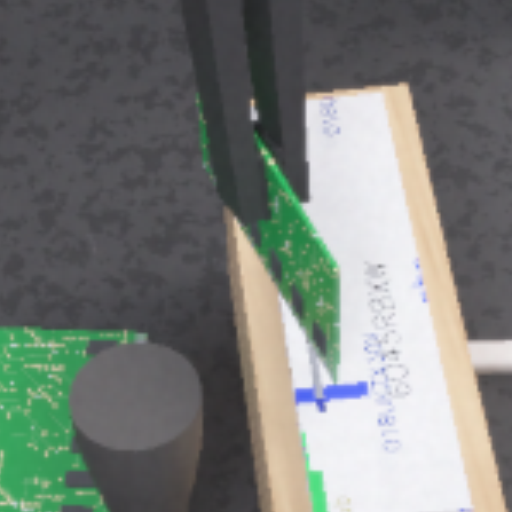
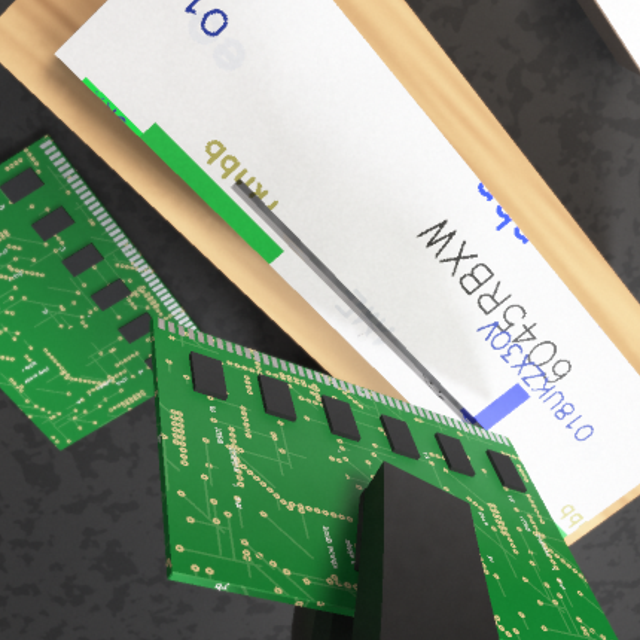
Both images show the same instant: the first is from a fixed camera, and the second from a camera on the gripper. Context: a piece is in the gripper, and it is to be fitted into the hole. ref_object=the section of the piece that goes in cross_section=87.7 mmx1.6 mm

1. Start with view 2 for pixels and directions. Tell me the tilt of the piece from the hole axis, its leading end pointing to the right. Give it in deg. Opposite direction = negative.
-4
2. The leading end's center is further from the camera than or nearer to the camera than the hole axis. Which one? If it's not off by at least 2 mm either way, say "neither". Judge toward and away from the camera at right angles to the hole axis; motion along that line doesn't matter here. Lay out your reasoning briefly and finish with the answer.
View 2: leading end at (347, 385), hole at (376, 326)
View 1: leading end at (268, 270), hole at (303, 295)
Let g be the gap along the axis, d the offset away from view 2's camera, and s the offset to the right in view 2
s ≈ -9.3 mm
In view 2 it looks 10.2 mm out along the axis: 0.45 g + 0.89 d + 0.04 s = 10.2
In view 1 it looks 8.1 mm out along the axis: 0.63 g - 0.72 d - 0.29 s = 8.1
Solving: g = 14.0 mm, d = 4.8 mm
Final answer: further
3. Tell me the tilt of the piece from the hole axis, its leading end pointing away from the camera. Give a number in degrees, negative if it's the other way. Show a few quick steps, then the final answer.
If it were straight, the piece would be seen about 30° from end-on
It's seen about 38° from end-on
Its tail end leans 38 - 30 = 8° further from the camera, so its leading end points nearer to the camera
Final answer: -8
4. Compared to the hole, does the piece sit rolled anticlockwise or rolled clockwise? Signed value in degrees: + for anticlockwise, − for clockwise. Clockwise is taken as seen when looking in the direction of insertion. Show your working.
Across its leading end, its midline runs from (161, 321) to (499, 437)
Matched to the hole, that would run from (206, 265) to (457, 478)
So it's rolled about 20° anticlockwise
Final answer: 20
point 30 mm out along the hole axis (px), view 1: (301, 232)
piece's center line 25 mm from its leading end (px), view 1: (266, 227)
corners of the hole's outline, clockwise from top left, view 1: (282, 193), (290, 192), (326, 409), (317, 410)
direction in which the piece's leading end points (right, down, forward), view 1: [0.02, 0.62, 0.79]
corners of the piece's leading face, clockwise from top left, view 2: (163, 318), (501, 434), (497, 439), (159, 325)
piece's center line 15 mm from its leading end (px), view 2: (363, 429)
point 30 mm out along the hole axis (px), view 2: (397, 392)
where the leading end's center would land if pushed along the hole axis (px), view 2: (340, 354)
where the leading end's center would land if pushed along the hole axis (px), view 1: (270, 299)
